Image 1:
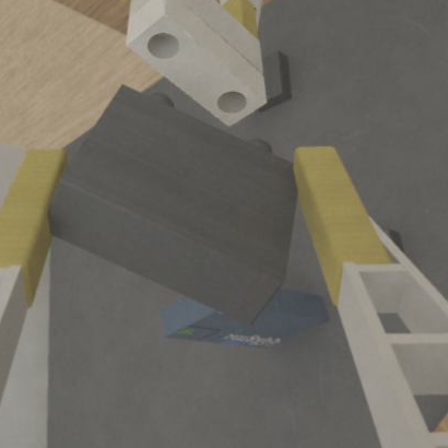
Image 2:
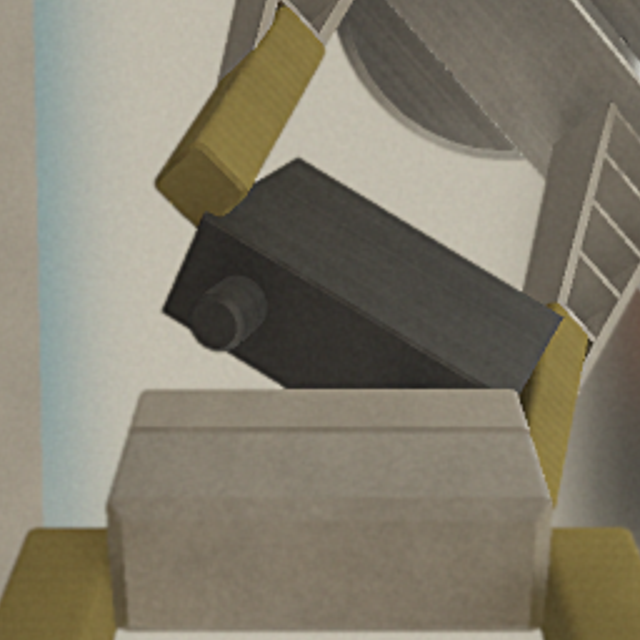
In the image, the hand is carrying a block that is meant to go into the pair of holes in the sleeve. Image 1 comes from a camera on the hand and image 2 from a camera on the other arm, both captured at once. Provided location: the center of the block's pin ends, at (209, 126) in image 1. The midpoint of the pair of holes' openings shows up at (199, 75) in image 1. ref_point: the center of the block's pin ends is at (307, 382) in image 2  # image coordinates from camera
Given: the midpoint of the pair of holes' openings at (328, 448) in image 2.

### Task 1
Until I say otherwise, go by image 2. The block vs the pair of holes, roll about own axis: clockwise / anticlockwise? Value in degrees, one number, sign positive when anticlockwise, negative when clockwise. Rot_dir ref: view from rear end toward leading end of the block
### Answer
26
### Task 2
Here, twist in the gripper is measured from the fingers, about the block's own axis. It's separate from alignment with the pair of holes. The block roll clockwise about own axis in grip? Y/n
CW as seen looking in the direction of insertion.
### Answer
Yes
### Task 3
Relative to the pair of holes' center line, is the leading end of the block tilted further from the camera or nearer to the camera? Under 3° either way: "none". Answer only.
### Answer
none
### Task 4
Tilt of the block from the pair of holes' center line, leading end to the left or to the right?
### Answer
Left
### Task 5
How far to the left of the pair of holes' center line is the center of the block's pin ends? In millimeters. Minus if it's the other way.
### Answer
2
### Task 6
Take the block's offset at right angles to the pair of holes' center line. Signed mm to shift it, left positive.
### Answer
-2 mm
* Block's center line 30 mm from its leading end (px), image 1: (173, 219)
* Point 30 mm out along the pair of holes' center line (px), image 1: (200, 178)
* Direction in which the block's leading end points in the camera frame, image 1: [0.24, -0.56, 0.79]
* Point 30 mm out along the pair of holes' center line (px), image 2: (327, 338)
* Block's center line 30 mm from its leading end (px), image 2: (388, 299)
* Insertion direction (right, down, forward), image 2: [0.00, 0.48, -0.88]
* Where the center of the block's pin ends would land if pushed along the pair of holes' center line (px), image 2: (305, 441)
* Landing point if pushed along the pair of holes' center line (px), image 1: (207, 79)
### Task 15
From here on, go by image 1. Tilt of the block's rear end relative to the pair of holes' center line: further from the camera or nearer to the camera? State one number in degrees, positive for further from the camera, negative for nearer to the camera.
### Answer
-13
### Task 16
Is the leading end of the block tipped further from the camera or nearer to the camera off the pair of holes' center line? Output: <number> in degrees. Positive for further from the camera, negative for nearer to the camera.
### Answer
13
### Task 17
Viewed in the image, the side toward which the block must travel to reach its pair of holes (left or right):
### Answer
Left
